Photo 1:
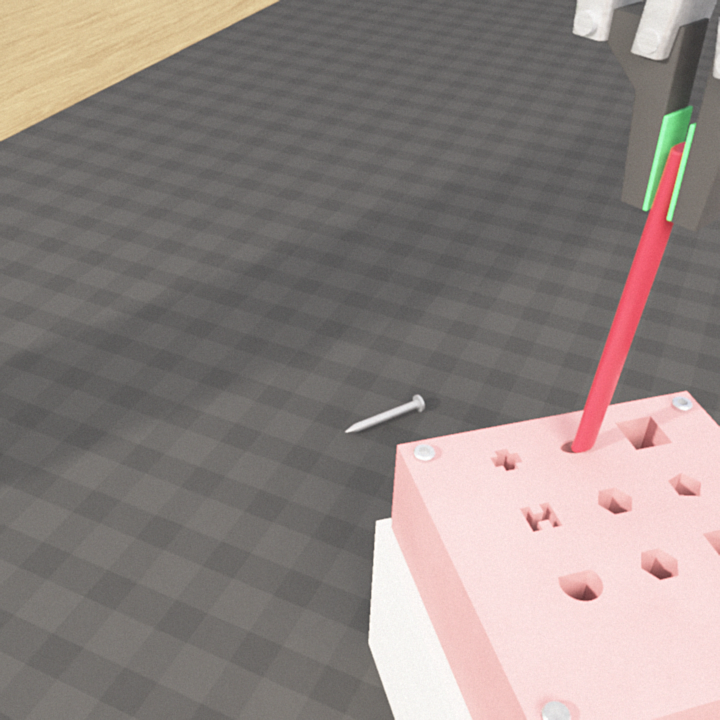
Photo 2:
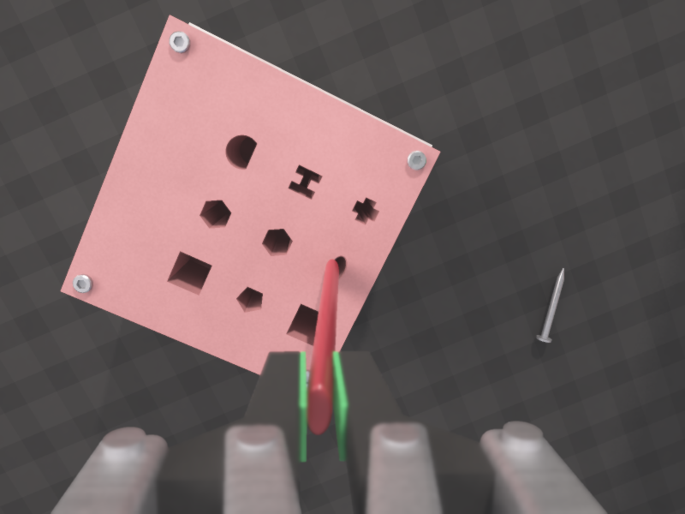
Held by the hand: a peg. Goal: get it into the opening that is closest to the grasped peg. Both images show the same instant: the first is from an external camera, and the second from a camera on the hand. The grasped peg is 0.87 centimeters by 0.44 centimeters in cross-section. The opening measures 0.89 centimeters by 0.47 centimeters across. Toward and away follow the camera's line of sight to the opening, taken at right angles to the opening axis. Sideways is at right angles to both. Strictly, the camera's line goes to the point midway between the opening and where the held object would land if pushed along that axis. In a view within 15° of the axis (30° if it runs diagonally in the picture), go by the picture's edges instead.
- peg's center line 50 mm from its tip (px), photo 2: (326, 329)
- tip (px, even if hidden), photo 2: (331, 272)
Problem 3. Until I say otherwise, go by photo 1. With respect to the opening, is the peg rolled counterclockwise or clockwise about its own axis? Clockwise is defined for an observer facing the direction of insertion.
counterclockwise
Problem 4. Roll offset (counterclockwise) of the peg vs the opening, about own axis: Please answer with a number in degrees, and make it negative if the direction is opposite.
24
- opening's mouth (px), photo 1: (576, 446)
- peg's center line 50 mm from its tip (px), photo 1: (636, 291)
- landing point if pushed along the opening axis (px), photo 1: (582, 448)
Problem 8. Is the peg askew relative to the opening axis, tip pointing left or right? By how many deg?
left, 3°
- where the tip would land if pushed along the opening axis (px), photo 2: (331, 271)
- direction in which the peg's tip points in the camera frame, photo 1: [-0.08, 0.77, 0.64]
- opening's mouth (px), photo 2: (336, 269)
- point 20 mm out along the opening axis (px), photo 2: (339, 286)
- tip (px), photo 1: (583, 445)
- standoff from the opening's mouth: 1.1 mm
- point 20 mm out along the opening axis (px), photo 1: (590, 388)
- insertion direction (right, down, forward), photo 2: [-0.05, -0.21, 0.98]
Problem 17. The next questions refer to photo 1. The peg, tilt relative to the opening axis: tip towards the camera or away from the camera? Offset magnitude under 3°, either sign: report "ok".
ok
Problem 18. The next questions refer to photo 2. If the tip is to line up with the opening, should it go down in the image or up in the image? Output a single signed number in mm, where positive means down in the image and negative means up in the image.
-0.5
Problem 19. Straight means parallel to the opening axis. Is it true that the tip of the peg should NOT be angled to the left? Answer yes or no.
no
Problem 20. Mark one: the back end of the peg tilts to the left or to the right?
left
